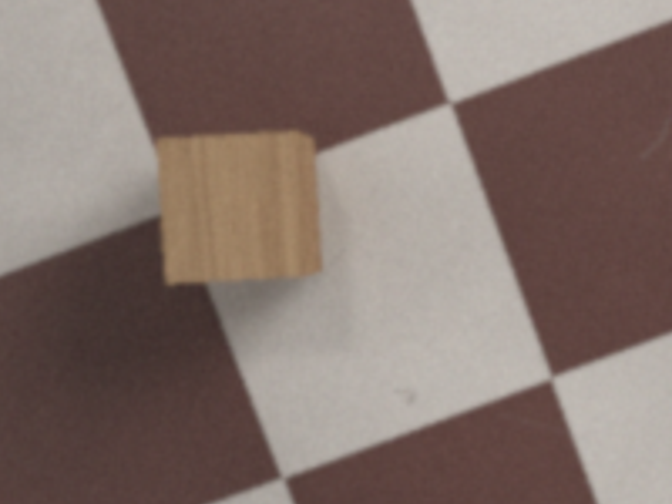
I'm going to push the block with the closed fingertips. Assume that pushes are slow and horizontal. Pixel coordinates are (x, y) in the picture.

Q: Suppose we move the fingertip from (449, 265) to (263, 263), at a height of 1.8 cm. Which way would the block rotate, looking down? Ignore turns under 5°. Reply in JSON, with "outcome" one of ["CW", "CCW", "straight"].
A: {"outcome": "CW"}
